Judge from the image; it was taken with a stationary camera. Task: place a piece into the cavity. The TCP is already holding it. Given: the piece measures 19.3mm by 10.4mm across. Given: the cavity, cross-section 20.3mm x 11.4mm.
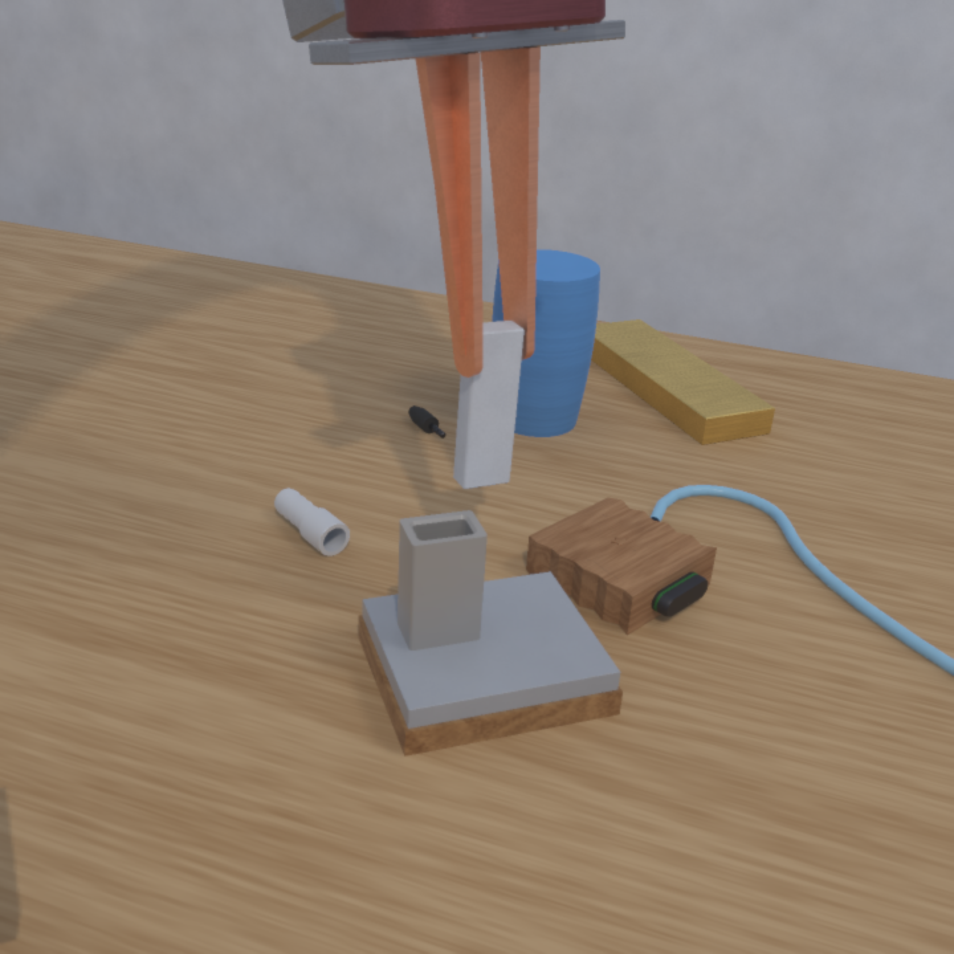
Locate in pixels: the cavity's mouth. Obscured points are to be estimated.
(443,527)
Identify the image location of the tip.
(481,480)
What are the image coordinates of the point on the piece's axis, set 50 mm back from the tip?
(491,354)
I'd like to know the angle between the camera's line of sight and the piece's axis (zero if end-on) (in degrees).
63.1°
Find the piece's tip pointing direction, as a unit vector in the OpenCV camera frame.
[-0.07, 0.89, 0.45]
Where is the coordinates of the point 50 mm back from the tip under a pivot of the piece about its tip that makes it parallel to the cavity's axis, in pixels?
(489,356)
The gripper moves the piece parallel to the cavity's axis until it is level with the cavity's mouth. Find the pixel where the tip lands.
(480,493)
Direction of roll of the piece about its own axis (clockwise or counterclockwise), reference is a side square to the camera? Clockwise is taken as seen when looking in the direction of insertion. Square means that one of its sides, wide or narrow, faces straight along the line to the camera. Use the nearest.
counterclockwise
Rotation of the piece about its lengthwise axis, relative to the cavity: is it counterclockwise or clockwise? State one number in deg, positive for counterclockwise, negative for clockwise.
+6.0
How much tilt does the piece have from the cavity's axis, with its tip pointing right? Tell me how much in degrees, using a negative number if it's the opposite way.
-1.1
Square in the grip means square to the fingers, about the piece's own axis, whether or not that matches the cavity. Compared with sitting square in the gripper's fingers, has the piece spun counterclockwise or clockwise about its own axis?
clockwise
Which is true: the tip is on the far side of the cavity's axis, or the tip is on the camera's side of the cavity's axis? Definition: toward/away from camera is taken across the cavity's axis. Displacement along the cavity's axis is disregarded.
far side
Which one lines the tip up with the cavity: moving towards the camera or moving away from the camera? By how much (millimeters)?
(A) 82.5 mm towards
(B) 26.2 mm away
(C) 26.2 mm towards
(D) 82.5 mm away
C
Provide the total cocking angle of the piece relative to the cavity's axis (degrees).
2.2°
